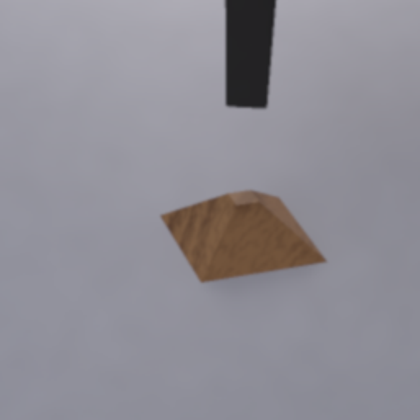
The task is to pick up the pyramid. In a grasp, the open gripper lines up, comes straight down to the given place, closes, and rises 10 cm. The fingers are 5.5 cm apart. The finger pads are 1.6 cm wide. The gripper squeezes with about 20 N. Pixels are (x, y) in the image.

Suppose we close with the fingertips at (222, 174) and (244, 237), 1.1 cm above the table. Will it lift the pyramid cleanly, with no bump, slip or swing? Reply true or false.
false
